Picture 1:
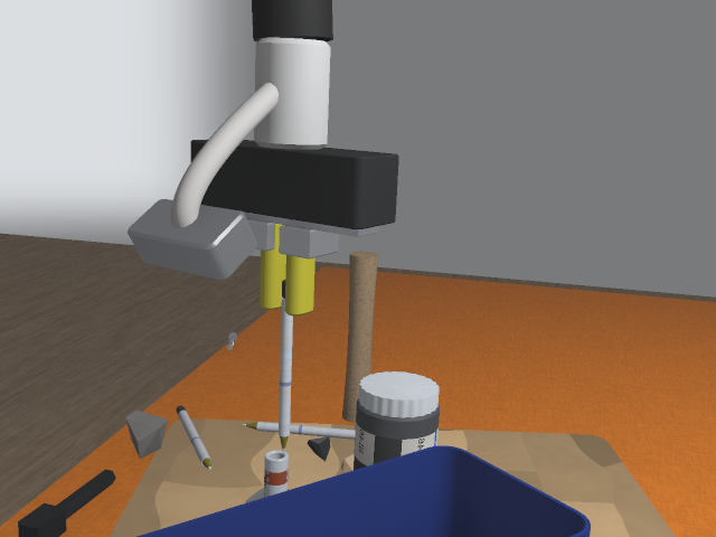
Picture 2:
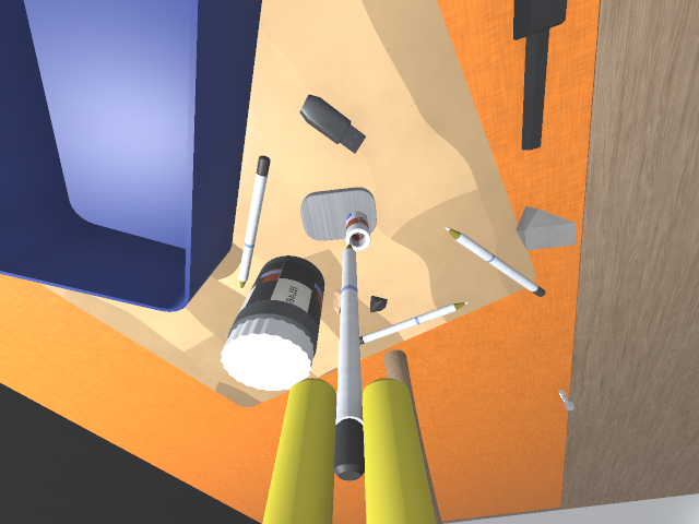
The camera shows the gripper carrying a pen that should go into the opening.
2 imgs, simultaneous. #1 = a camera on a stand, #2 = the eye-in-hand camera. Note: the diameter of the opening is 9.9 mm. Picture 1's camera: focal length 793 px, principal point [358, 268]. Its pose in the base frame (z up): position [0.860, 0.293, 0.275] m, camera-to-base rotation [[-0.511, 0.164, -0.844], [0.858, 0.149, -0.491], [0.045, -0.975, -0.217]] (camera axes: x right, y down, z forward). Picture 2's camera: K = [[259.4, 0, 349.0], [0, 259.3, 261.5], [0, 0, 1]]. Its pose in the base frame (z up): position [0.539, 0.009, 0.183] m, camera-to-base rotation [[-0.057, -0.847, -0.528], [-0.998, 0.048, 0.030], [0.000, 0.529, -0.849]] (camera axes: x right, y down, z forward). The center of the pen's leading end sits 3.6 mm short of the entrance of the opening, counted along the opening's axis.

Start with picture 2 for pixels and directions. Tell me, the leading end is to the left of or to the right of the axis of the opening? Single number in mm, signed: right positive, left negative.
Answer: -5.6

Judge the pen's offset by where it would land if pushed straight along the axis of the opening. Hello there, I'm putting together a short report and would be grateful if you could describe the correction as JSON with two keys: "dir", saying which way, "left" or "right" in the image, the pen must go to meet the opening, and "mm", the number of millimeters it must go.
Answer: {"dir": "right", "mm": 5.6}

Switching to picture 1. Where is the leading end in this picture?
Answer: [283, 452]

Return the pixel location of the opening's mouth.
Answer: [276, 455]

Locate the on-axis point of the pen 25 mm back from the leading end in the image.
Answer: [284, 416]

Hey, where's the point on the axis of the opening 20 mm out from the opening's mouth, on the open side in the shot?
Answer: [277, 426]

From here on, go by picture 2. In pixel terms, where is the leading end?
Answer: [349, 243]

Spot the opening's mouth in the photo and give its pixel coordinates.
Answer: [358, 240]

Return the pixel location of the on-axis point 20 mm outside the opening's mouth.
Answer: [359, 256]

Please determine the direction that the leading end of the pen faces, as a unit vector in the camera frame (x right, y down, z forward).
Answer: [0.00, -0.53, 0.85]

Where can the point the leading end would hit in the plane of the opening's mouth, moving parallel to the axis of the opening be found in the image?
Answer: [349, 240]

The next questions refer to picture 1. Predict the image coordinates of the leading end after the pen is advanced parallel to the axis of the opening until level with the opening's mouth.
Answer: [283, 457]
